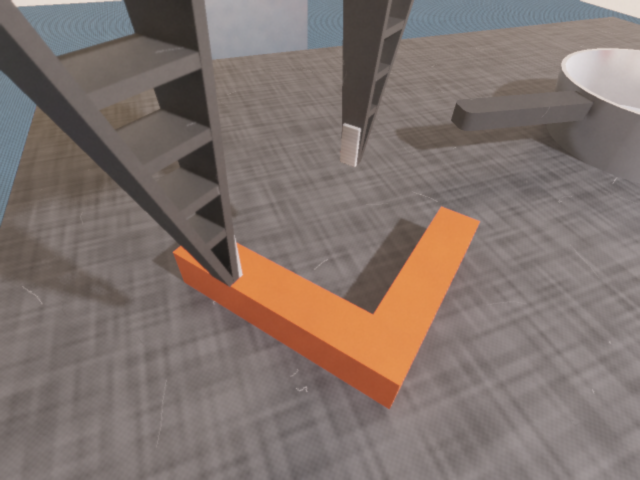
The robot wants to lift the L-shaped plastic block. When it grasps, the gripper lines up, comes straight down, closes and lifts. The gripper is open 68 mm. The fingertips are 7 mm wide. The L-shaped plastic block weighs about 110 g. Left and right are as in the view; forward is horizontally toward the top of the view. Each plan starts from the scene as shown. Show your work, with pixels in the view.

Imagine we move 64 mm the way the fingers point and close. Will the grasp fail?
Open fingertips: (254, 367) and (337, 266)
Their height above the table: 16 mm
Way in: clear.
The fingers overlap it by 9 mm from their tips.
Width at the pads: 22 mm
Once gripped, the pads press on it head-on.
Weight: about 110 g
Center of mass: (348, 294), 27 mm horizontally from the middle of where it's gripped
The pads can hold that.
Answer: No

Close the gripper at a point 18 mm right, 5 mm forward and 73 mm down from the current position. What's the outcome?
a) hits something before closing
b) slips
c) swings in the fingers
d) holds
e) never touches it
Open fingertips: (298, 366) and (368, 271)
Their height above the table: 7 mm
Way in: clear.
The fingers overlap it by 18 mm from their tips.
Width at the pads: 22 mm
Once gripped, the pads press on it head-on.
Weight: about 110 g
Center of mass: (348, 294), 24 mm horizontally from the middle of where it's gripped
The pads can hold that.
Answer: d

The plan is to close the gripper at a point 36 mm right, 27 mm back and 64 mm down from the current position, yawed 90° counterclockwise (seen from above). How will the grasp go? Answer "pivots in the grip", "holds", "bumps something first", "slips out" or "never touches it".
Open fingertips: (316, 325) and (459, 410)
Their height above the table: 16 mm
Way in: a finger hits the L-shaped plastic block at (310, 319).
Answer: bumps something first

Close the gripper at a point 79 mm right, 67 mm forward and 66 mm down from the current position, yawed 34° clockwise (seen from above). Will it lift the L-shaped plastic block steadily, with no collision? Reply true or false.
Open fingertips: (384, 236) and (475, 208)
Their height above the table: 14 mm
Way in: clear.
The fingers overlap it by 11 mm from their tips.
They only catch its edge, so the first finger pushes it aside.
Answer: false

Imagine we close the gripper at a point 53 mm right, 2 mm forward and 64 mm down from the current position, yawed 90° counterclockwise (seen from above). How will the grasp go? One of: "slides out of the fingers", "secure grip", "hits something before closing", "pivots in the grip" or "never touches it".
Open fingertips: (348, 278) and (478, 346)
Their height above the table: 16 mm
Way in: clear.
The fingers overlap it by 9 mm from their tips.
Width at the pads: 22 mm
Once gripped, the pads press on it head-on.
Weight: about 110 g
Center of mass: (348, 294), 31 mm horizontally from the middle of where it's gripped
The pads can hold that.
Answer: secure grip
